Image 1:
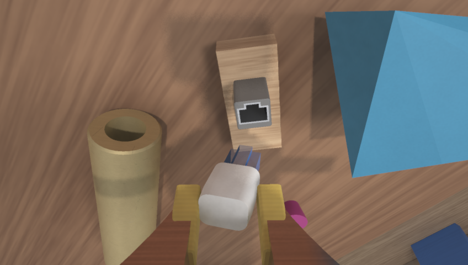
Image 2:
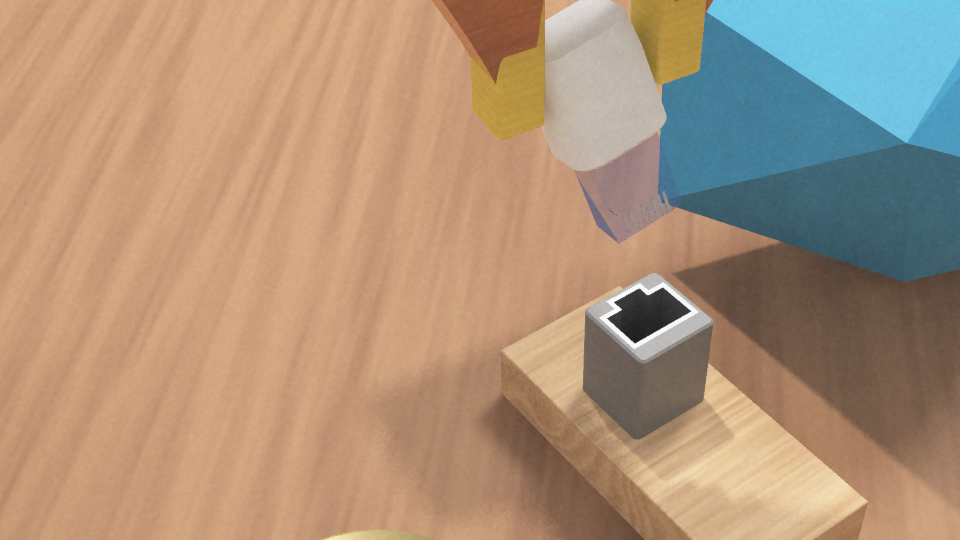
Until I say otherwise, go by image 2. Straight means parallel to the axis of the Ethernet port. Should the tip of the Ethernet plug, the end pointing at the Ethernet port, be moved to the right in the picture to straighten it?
No
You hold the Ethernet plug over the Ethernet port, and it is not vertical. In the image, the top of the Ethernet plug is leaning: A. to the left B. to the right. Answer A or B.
A
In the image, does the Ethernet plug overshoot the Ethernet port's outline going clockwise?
Yes.
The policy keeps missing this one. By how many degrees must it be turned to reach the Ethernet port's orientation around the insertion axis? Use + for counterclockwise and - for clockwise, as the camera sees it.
7.9°
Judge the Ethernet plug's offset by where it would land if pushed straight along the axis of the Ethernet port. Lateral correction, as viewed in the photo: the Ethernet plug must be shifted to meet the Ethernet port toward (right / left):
Right
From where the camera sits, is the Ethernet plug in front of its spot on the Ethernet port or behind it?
in front
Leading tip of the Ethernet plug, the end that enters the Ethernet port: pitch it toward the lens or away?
Away
